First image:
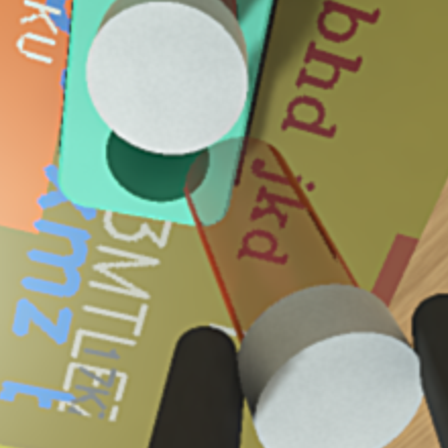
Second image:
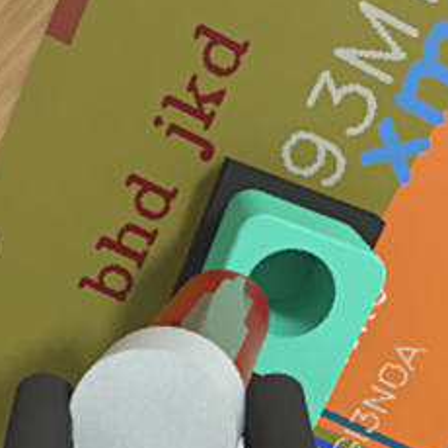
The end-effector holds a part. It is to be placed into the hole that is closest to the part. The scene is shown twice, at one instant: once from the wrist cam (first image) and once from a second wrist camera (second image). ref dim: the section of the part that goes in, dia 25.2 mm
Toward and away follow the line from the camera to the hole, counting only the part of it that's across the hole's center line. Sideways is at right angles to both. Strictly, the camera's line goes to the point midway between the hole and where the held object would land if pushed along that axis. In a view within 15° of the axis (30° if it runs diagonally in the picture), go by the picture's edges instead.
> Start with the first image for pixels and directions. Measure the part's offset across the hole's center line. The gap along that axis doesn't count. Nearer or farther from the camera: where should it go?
farther
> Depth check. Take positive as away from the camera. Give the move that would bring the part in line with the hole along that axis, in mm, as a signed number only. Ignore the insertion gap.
+5.4
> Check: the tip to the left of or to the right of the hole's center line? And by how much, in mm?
Right, 19.5 mm
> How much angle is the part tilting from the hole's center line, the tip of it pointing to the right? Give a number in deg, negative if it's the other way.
-13
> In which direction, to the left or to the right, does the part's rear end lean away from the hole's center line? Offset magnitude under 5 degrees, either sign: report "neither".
Right
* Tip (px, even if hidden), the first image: (237, 184)
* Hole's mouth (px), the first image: (158, 157)
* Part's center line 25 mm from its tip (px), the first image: (263, 239)
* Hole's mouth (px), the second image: (289, 294)
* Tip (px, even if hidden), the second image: (221, 316)
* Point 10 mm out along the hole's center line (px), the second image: (294, 305)
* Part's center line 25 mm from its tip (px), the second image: (204, 344)
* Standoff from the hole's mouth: 20.0 mm
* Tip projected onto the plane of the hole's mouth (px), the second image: (217, 293)
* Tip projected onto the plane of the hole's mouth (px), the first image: (237, 147)
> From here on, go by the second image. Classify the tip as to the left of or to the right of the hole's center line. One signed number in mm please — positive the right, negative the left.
-18.9
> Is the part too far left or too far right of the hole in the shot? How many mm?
Left, 18.9 mm
